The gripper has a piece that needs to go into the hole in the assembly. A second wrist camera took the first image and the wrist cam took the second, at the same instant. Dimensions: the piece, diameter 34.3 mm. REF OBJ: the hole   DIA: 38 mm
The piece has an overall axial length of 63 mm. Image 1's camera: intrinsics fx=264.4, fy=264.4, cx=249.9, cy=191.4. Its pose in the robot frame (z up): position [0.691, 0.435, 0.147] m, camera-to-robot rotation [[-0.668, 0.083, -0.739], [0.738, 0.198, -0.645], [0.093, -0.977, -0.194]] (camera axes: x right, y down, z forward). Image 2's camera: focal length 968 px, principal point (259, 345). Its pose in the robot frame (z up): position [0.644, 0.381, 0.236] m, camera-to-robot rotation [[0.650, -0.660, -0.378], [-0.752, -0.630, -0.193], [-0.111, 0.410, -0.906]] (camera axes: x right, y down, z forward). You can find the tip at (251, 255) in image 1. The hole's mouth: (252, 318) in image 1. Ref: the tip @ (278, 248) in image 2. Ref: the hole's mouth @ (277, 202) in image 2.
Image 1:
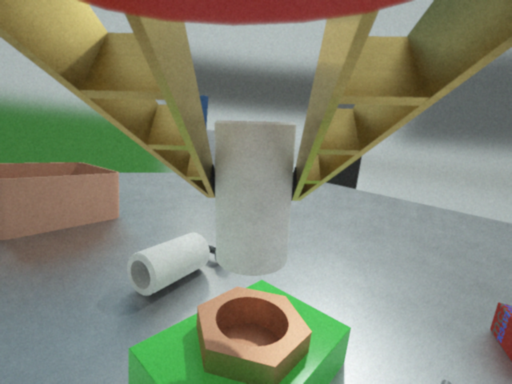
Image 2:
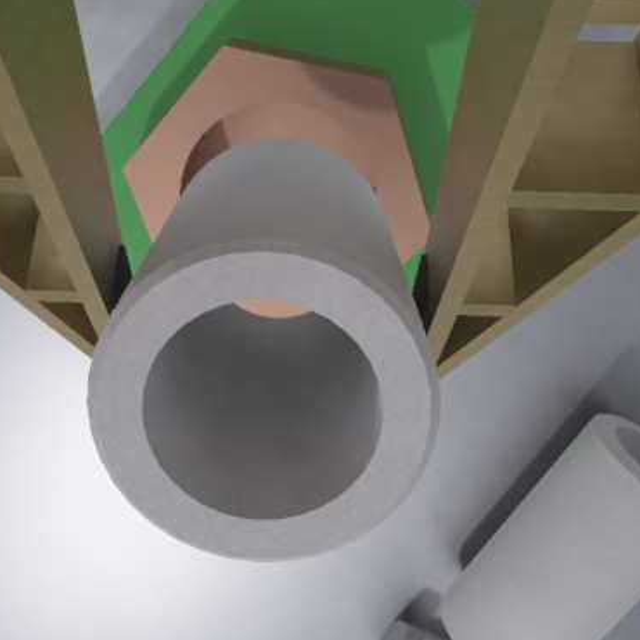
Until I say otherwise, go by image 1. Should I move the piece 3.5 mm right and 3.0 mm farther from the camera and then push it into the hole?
No. Swing the piece's back end 4 degrees right and 4 degrees farther from the camera, pivoting on its tip. Then make that move, and slide it straight in.
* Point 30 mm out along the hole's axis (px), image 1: (257, 265)
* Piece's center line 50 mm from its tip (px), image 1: (254, 151)
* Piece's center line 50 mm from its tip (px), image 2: (266, 365)
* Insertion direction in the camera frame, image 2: [0.11, -0.41, 0.91]
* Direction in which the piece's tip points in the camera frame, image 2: [0.04, -0.35, 0.94]
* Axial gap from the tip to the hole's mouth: 36.0 mm
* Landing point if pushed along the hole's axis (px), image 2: (296, 187)
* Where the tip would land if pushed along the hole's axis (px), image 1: (245, 321)
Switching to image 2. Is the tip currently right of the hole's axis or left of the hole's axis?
Right
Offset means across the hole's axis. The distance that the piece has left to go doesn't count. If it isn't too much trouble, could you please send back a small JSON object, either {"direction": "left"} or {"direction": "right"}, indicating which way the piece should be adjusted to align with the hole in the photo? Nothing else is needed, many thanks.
{"direction": "left"}
